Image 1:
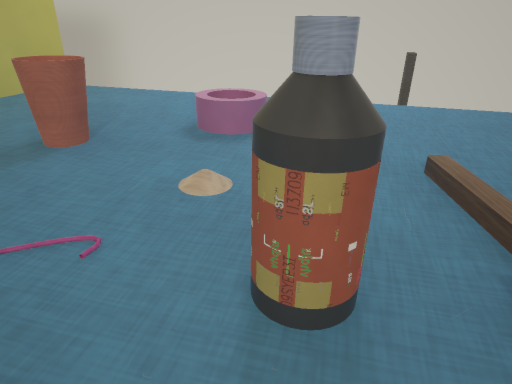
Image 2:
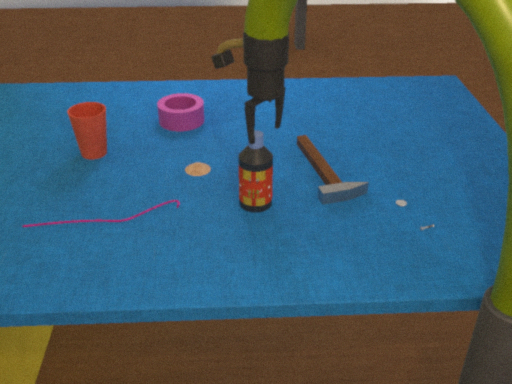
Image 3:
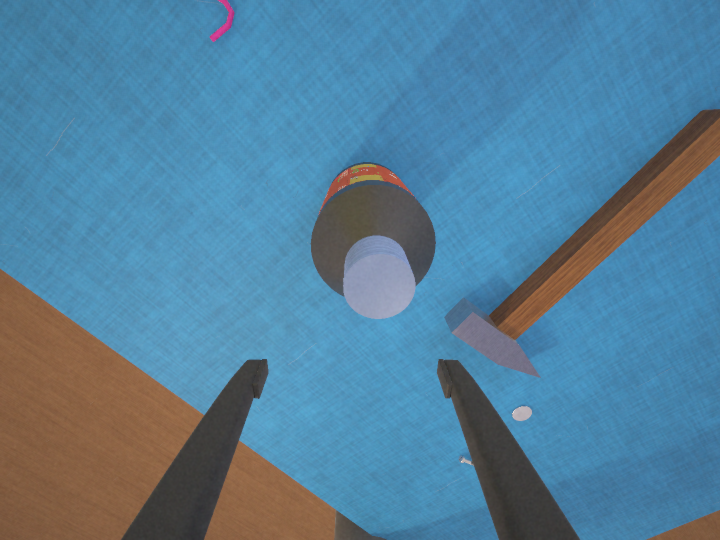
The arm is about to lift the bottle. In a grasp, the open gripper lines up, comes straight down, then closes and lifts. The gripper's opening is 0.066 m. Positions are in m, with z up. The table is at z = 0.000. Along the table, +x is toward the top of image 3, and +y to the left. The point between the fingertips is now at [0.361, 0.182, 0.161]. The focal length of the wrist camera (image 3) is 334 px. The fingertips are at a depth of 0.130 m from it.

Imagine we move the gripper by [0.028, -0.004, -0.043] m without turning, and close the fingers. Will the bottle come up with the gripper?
Yes

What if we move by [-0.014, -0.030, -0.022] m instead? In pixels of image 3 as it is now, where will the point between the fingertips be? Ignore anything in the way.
[416, 358]

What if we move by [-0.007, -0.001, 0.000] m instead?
[354, 379]

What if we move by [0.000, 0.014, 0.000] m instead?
[317, 365]

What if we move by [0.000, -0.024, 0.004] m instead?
[416, 371]

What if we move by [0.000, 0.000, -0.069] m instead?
[353, 286]

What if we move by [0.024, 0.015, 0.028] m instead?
[300, 363]

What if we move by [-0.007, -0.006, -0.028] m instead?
[365, 338]

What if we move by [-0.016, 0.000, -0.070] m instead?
[353, 310]
